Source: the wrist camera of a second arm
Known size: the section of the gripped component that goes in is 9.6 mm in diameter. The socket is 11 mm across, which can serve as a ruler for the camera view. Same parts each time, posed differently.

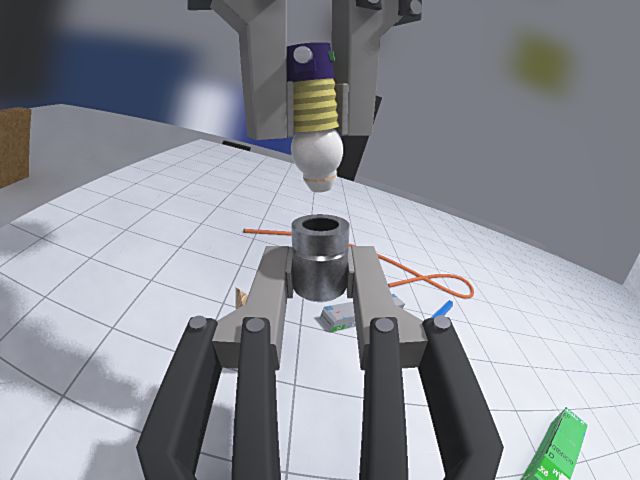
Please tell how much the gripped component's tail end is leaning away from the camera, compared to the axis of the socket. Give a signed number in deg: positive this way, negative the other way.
-3
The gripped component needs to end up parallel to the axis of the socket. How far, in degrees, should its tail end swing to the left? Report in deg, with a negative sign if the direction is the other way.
-6
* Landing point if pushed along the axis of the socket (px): (320,225)
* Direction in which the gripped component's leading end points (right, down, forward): [0.10, 0.89, 0.45]
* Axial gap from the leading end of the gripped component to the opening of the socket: 11.6 mm

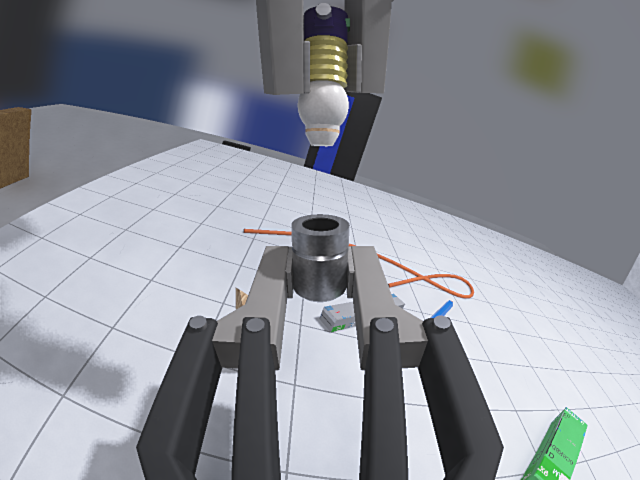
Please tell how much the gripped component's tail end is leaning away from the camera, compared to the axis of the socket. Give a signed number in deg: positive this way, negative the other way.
12
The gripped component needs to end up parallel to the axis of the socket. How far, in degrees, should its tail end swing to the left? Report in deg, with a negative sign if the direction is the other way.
1
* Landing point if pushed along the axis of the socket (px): (320,224)
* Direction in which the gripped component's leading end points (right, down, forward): [-0.03, 0.98, 0.22]
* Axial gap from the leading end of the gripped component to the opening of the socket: 24.3 mm

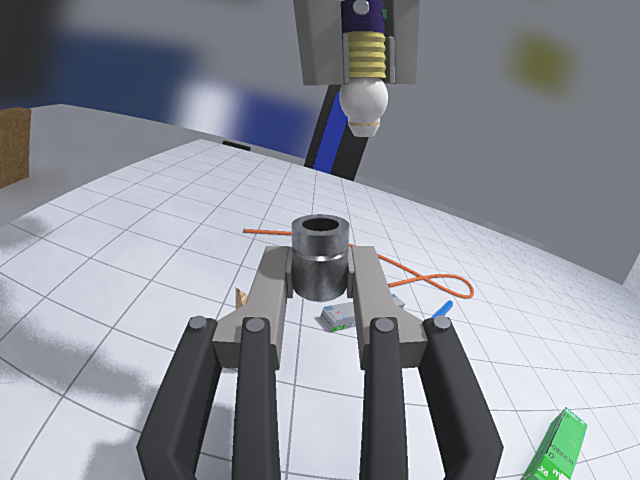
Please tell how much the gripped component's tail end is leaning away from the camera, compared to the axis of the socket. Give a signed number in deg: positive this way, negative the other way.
-5
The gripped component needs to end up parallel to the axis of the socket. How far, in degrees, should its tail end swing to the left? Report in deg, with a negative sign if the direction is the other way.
-3
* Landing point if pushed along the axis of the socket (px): (360,216)
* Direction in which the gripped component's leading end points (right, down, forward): [0.04, 0.88, 0.48]
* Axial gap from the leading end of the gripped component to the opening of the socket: 26.8 mm

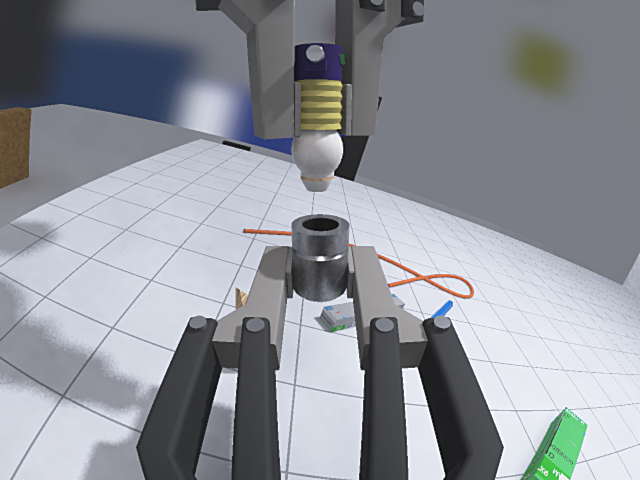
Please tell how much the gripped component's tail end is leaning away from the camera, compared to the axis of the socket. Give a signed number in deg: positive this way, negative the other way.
0
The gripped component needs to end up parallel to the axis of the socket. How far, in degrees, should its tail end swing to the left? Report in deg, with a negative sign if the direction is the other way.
0
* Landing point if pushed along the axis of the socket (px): (316,225)
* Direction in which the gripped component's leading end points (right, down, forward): [-0.01, 0.91, 0.41]
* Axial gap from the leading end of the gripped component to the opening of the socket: 11.4 mm
